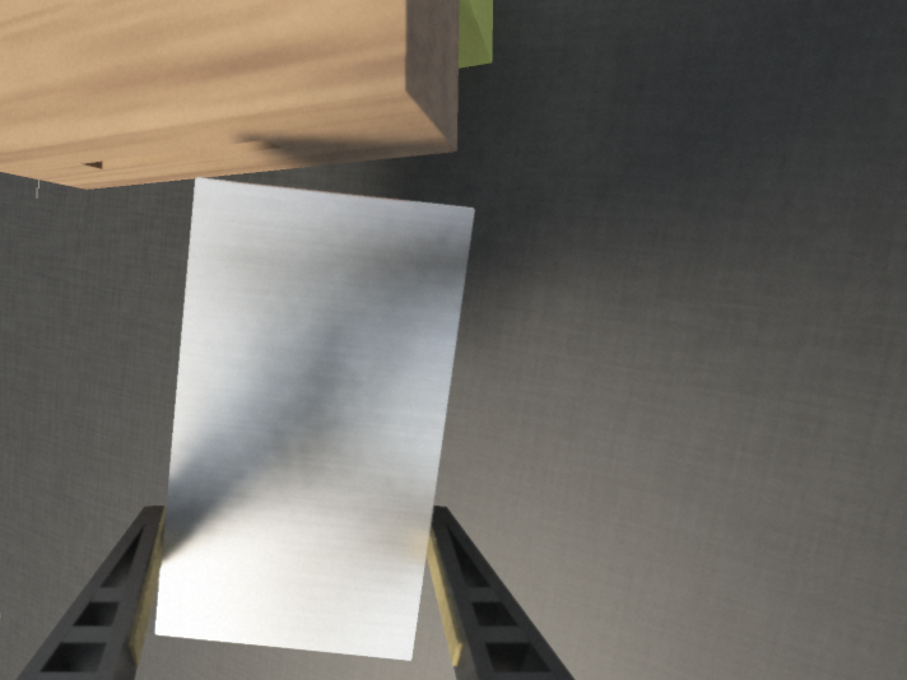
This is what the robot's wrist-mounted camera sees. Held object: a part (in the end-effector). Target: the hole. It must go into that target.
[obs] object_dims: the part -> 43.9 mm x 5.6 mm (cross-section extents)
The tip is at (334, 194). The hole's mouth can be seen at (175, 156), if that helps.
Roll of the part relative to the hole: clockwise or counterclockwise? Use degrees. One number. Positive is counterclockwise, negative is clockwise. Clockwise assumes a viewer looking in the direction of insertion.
-26

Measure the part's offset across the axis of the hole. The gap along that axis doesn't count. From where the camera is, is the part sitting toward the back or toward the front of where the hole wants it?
front

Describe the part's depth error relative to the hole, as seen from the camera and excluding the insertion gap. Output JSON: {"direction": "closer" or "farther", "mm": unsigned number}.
{"direction": "closer", "mm": 24.8}

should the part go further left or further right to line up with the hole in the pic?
further left

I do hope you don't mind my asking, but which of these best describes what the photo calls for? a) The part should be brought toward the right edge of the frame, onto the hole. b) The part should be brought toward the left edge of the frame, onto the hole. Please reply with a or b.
b

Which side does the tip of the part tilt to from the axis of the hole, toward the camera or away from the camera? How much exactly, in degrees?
Toward, 3°
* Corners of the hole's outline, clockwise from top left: (81, 163), (266, 139), (281, 147), (102, 169)
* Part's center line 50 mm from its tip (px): (300, 492)
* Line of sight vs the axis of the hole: 77°
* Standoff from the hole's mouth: 11.2 mm
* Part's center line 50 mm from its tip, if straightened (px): (333, 499)
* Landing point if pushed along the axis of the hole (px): (334, 123)
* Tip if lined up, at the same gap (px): (176, 213)
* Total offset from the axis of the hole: 37.5 mm
